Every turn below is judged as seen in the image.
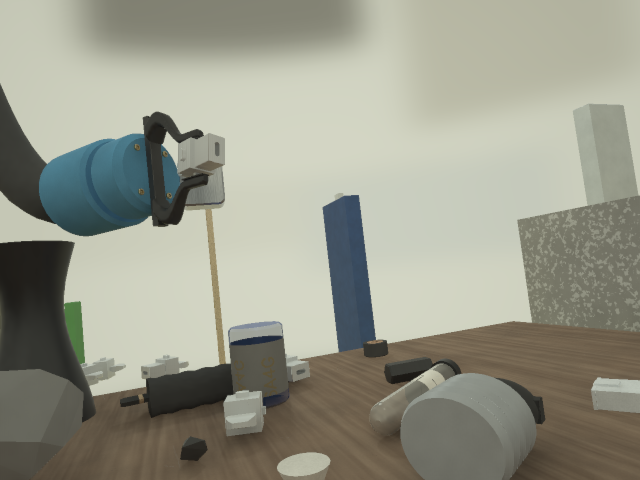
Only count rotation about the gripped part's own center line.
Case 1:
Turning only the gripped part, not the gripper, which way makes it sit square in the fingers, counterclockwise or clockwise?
Counterclockwise
